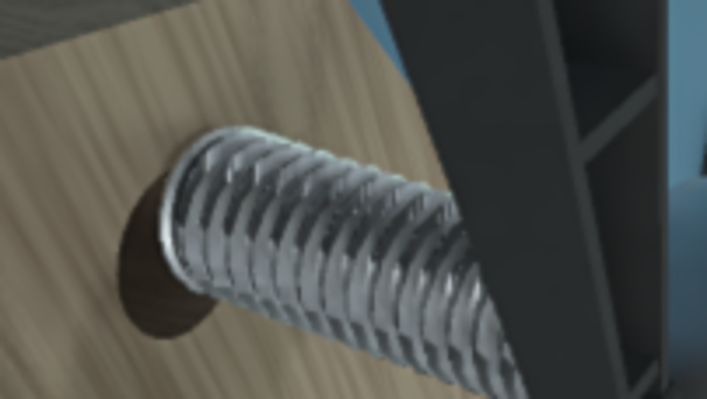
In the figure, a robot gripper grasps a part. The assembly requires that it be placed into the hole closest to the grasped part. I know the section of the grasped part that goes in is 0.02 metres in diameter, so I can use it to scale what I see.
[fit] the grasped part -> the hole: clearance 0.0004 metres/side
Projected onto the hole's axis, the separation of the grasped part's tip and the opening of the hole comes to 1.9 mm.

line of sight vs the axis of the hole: 53 degrees
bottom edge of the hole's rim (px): [156, 339]
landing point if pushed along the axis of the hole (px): [205, 203]
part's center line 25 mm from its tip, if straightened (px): [406, 268]
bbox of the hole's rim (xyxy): [116, 163, 239, 339]

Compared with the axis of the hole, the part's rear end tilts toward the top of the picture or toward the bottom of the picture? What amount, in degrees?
1 degree down

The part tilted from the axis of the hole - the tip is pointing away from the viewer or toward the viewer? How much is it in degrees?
5 degrees away
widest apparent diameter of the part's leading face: 157 px
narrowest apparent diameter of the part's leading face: 110 px
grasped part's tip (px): [218, 207]
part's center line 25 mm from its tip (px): [395, 269]

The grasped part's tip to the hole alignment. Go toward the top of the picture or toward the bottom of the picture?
down

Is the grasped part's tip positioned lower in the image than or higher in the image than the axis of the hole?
higher

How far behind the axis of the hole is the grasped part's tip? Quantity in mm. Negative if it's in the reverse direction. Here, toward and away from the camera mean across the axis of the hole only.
+2

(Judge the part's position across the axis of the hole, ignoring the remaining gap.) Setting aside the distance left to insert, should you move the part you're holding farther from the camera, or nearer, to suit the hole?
Nearer
